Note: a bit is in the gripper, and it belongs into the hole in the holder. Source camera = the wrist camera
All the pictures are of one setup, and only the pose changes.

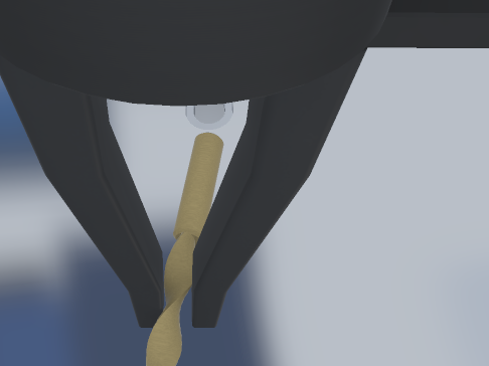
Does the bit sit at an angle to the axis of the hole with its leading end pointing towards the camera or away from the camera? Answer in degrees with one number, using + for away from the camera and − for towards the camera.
-6
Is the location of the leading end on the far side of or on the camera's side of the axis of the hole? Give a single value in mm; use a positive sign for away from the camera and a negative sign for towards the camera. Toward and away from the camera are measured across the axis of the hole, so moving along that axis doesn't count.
+5.1
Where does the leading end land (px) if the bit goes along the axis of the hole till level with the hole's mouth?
[208, 121]

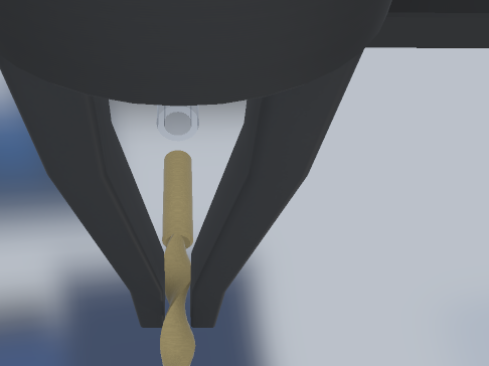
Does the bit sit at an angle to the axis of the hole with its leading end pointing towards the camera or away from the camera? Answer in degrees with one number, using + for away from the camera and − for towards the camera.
0
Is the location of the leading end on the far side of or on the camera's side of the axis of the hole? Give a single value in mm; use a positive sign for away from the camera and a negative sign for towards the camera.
0.0
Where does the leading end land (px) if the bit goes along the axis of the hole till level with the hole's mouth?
[177, 123]

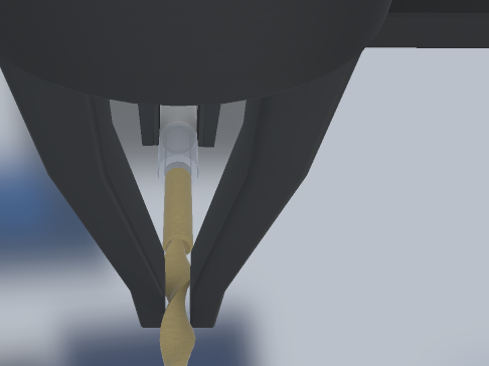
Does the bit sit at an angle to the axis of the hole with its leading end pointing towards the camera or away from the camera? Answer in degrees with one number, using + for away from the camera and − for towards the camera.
+2
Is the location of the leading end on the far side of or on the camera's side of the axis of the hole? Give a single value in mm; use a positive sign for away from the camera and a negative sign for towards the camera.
-4.9
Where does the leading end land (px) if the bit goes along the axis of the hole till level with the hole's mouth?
[178, 164]

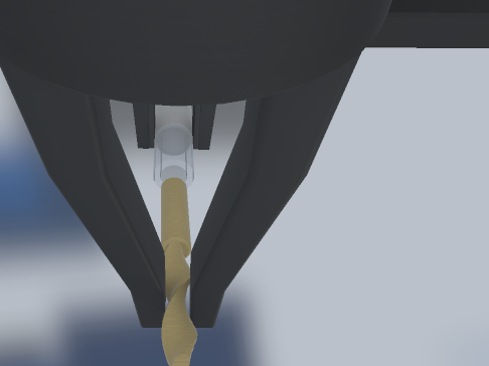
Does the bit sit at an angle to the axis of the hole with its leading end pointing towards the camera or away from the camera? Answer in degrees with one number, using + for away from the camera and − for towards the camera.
+9
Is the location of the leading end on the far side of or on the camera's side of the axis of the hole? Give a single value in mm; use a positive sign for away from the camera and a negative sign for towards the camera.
-1.5
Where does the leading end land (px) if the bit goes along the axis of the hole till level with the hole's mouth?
[173, 173]
